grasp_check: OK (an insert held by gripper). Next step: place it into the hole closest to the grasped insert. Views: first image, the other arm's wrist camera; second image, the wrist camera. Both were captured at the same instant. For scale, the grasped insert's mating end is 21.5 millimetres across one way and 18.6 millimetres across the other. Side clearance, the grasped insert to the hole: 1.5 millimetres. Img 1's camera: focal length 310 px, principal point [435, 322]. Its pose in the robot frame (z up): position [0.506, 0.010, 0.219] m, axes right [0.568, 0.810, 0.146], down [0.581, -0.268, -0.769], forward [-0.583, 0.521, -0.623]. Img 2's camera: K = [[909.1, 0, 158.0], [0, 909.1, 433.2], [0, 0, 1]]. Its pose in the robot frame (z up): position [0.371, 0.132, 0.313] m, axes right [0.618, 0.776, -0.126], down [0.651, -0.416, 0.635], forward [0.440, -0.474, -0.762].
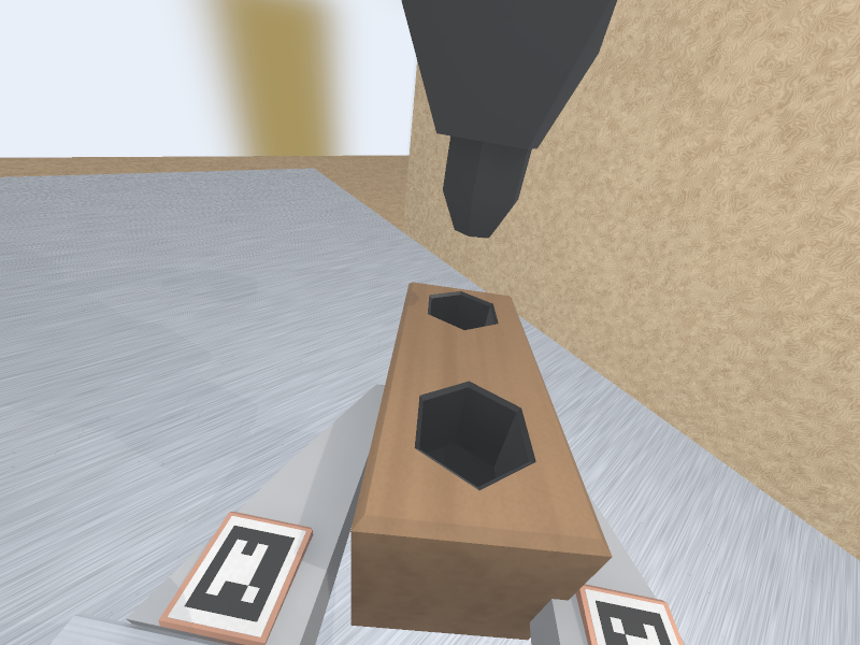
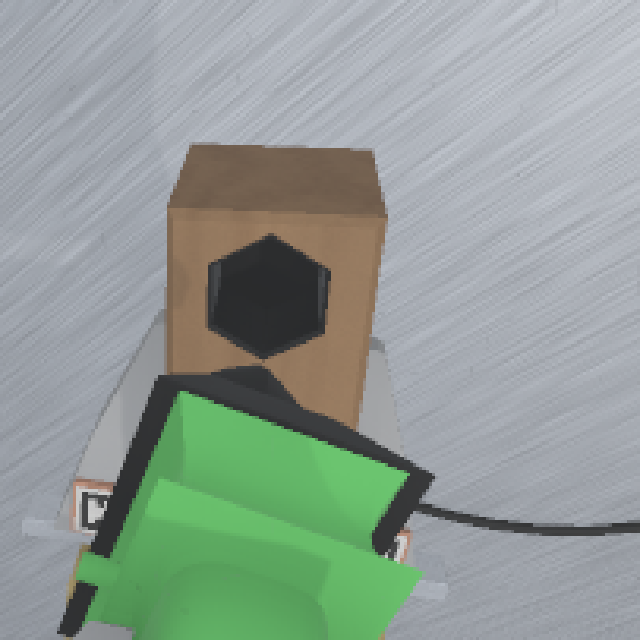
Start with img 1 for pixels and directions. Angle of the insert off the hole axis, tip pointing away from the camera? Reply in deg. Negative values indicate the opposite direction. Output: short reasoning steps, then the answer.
If it were straight, the insert would be seen about 75° from end-on
It's seen about 75° from end-on
Its tail end leans 75 - 75 = 0°
Answer: 0
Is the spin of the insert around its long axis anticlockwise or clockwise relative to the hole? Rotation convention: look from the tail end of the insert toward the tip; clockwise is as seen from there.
Clockwise
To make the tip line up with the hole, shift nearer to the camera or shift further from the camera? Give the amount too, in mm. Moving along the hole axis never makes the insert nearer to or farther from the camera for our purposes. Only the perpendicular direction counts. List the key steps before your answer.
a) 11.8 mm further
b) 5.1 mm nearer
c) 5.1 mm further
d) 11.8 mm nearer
Img 1: tip at [473, 231], hole at [462, 308]
Img 2: tip at [246, 390], hole at [266, 299]
Let g be the gap along the axis, d the offset away from img 1's camera, and s the offset to the right in img 1
s ≈ -1.5 mm
In img 1 it looks 22.1 mm out along the axis: 0.88 g + 0.48 d = 22.1
In img 2 it looks 15.8 mm out along the axis: 0.41 g - 0.9 d + 0.12 s = 15.8
Solving: g = 27.9 mm, d = -5.1 mm
Answer: c
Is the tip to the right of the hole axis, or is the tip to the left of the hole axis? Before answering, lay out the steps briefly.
Tip at [473, 231], hole at [462, 308]
Gap along the axis ≈ 27.8 mm
Pushed straight in, it lands at [456, 314]
Its miss has a component of 4.5 px to the left
Scale that way ≈ 2.96 px/mm
Offset = 4.5 / 2.96 = 1.5 mm
Answer: Left
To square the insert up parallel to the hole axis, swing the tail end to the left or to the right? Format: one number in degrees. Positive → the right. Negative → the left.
0
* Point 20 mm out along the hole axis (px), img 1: [474, 253]
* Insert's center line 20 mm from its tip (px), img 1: [490, 152]
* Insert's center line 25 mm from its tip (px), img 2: [237, 474]
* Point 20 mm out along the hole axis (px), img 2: [262, 346]
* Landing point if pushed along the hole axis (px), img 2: [254, 321]
